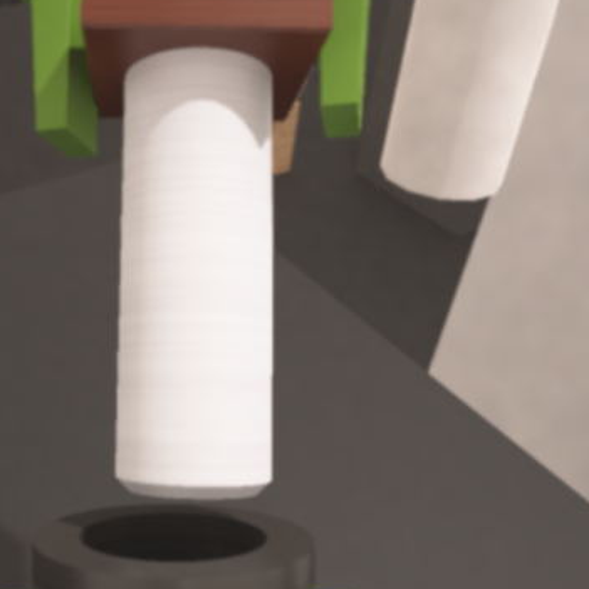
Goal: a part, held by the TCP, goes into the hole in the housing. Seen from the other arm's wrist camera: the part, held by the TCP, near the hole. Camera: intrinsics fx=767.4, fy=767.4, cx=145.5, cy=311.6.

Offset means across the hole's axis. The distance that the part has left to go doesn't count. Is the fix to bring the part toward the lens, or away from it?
Toward the lens, 3 mm.
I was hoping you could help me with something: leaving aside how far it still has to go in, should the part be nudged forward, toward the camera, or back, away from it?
forward
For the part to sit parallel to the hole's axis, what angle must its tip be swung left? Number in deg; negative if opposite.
-1
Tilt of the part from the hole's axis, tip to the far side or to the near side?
near side
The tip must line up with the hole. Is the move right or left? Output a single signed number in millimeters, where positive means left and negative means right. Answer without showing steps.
3
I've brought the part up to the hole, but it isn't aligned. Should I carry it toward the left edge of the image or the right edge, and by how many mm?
The left edge, 3 mm
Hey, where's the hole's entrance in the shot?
[172, 534]
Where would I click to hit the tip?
[192, 490]
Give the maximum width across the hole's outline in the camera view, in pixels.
188 px
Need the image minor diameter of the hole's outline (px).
49 px
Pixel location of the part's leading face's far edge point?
[191, 484]
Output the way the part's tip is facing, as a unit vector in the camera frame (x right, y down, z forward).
[-0.02, 0.99, -0.12]
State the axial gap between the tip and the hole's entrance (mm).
6 mm
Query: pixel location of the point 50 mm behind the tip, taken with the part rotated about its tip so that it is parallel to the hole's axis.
[192, 163]
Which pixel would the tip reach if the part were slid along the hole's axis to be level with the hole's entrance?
[192, 529]
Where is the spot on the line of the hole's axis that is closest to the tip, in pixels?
[172, 495]
